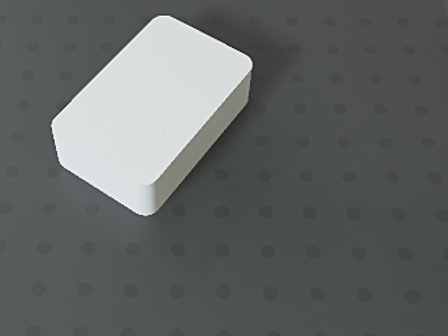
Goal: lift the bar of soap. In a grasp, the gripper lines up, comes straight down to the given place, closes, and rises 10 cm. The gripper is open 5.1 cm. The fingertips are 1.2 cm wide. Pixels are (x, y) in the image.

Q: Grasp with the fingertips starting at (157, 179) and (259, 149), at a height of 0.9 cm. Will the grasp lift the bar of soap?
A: No.
